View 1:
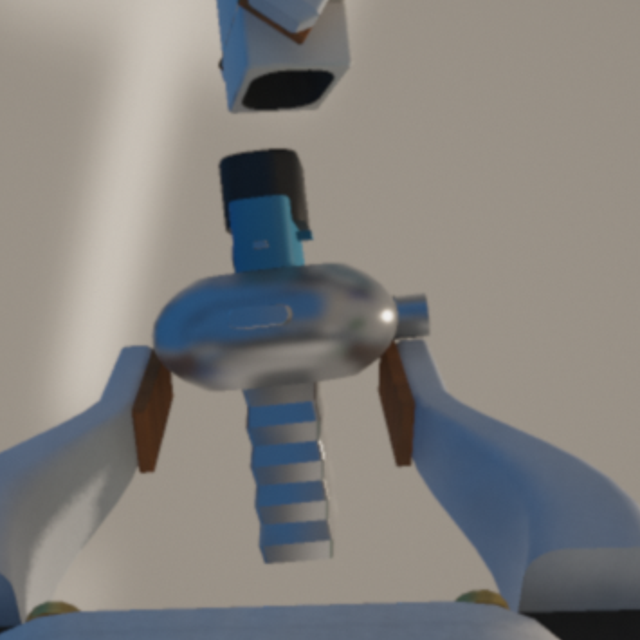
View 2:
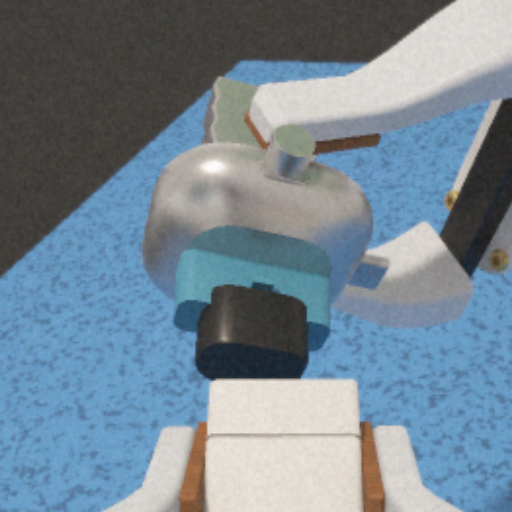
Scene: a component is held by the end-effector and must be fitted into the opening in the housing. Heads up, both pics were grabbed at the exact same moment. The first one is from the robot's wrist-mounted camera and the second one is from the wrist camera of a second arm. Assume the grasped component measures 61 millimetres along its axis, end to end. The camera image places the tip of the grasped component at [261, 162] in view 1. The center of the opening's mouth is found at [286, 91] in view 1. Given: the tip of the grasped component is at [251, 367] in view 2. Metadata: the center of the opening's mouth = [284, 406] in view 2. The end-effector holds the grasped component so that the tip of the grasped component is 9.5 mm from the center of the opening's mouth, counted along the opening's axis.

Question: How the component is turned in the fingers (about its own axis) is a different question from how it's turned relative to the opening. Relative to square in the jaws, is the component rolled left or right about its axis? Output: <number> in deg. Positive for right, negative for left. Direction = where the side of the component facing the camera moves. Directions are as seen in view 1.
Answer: -5.8
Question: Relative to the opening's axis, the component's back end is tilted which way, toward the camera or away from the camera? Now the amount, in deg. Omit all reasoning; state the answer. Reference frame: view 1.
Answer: 0.0°
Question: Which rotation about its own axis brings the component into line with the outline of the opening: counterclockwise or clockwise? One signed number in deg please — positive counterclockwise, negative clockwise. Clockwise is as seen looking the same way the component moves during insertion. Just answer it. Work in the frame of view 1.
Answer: -17.7
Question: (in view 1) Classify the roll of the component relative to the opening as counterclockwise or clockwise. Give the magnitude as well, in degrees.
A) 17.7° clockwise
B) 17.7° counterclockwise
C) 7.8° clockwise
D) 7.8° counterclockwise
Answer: B
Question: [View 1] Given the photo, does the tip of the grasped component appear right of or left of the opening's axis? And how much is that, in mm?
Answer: Left, 5 mm
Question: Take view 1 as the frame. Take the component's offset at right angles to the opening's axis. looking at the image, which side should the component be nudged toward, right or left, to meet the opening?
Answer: right
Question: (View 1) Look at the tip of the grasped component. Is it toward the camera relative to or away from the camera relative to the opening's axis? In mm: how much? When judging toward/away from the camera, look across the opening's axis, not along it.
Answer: Away, 4 mm
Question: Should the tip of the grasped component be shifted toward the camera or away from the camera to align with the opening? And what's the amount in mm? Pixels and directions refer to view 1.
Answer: Toward, 4 mm
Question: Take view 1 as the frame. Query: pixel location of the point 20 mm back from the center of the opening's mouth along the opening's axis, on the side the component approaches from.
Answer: [300, 220]
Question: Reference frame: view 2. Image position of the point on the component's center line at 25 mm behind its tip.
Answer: [255, 247]
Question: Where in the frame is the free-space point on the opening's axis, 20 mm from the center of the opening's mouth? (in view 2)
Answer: [285, 299]
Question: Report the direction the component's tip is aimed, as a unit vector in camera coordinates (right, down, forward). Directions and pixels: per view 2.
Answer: [0.01, 0.86, -0.52]
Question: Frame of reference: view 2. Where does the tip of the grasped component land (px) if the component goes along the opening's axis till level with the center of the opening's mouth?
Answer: [249, 419]
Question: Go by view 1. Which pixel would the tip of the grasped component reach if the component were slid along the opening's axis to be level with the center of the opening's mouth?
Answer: [255, 103]
